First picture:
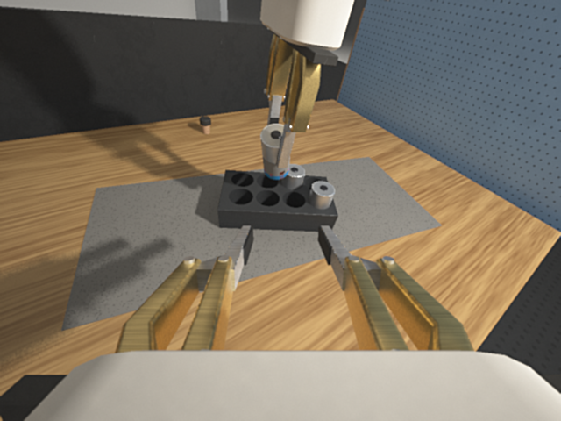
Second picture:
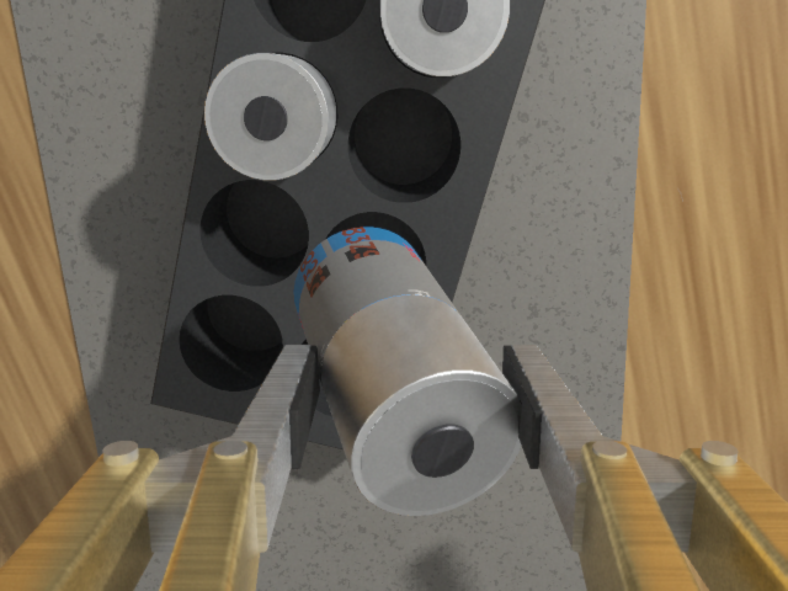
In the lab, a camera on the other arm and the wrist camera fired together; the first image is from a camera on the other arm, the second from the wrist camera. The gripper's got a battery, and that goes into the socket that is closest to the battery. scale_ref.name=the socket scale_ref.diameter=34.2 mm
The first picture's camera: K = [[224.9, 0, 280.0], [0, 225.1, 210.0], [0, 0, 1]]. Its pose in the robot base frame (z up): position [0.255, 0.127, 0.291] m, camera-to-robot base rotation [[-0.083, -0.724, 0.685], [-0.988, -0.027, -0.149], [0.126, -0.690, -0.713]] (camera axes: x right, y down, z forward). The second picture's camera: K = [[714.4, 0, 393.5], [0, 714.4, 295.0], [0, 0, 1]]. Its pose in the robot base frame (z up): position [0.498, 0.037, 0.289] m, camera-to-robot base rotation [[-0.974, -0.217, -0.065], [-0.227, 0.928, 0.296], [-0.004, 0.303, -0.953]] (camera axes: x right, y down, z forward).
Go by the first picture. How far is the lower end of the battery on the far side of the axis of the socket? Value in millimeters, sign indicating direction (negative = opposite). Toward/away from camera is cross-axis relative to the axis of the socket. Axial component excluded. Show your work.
The first picture: tip at (276, 168), socket at (267, 197)
The second picture: tip at (359, 287), socket at (372, 265)
Let g be the gap along the axis, d the offset away from the first picture's camera, and s the offset to the right in the first picture
s ≈ 6.4 mm
In the first picture it looks 38.7 mm out along the axis: 0.73 g + 0.68 d - 0.01 s = 38.7
In the second picture it looks -2.6 mm across the axis (right is positive): -0.97 d + 0.24 s = -2.6
Solving: g = 49.1 mm, d = 4.3 mm
So: 4.3
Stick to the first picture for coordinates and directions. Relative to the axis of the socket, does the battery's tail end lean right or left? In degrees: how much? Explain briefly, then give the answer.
Tip at (276, 168)
50 mm back along its center line: (276, 142)
If it were straight, that would be at (281, 132)
The difference has a component of 4.1 px left
At about 0.89 px/mm, that's 4.1 / 0.89 = 4.6 mm
Its tail end leans asin(4.6 / 50) = 5° that way, so its tip points right
So: 5° left
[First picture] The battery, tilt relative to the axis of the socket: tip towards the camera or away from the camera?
Away
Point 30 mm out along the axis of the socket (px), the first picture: (269, 181)
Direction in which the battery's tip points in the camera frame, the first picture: [-0.01, 0.41, 0.91]
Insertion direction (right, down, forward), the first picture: [-0.13, 0.69, 0.71]
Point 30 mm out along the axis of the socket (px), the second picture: (369, 293)
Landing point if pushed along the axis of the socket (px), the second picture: (367, 241)
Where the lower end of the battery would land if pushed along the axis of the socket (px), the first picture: (272, 196)
